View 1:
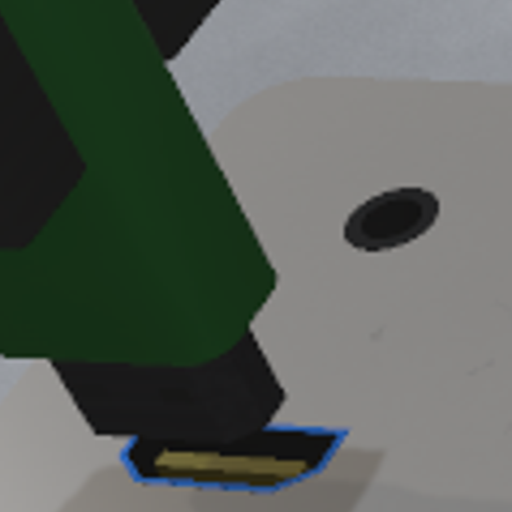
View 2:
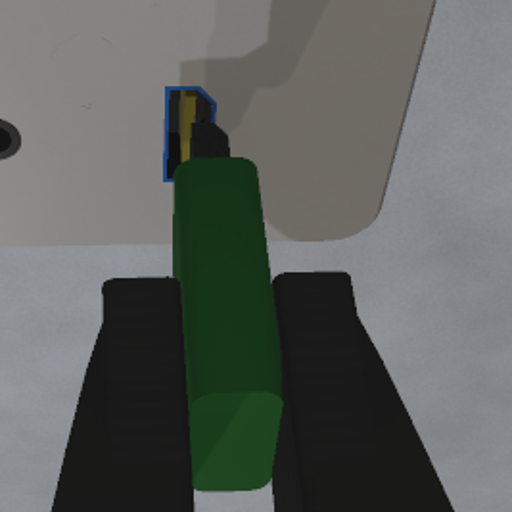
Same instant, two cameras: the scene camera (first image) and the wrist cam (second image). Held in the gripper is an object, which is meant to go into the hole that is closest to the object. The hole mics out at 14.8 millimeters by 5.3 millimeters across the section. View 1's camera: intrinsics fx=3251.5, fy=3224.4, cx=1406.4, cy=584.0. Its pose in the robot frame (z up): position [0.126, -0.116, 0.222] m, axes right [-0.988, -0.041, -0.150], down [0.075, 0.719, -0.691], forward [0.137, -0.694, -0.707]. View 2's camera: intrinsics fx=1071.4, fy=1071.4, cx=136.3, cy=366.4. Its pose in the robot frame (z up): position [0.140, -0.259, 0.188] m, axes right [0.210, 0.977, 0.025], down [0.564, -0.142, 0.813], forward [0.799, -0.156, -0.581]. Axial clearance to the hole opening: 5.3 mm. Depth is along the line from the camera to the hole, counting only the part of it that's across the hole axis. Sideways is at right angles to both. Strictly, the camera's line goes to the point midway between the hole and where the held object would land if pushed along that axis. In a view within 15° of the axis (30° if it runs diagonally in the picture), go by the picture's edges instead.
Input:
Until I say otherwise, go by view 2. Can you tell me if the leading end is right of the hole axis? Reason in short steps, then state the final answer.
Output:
Leading end at [207, 164], hole at [189, 136]
Gap along the axis ≈ 5.3 mm
Pushed straight in, it lands at [205, 135]
Its miss has a component of 16.1 px right
Scale that way ≈ 8.0 px/mm
Offset = 16.1 / 8.0 = 2.0 mm
Answer: Yes

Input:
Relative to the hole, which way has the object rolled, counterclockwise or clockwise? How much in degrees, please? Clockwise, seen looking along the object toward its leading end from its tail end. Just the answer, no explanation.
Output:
1° counterclockwise
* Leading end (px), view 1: [179, 418]
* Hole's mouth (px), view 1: [225, 455]
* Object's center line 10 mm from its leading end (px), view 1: [112, 303]
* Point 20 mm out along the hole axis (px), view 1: [94, 225]
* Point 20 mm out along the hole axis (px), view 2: [198, 256]
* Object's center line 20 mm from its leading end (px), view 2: [219, 290]
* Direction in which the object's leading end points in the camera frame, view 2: [-0.02, -0.81, 0.58]
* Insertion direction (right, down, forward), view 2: [-0.02, -0.81, 0.58]
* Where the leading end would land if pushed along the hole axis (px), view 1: [212, 475]

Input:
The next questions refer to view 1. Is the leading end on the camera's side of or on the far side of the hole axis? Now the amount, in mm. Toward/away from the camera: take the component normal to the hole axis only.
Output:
1.5 mm to the camera's side

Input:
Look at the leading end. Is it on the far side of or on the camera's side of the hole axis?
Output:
Camera's side

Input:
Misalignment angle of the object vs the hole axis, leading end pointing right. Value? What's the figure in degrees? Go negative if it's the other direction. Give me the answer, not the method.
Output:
0

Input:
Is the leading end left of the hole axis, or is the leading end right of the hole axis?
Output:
Left
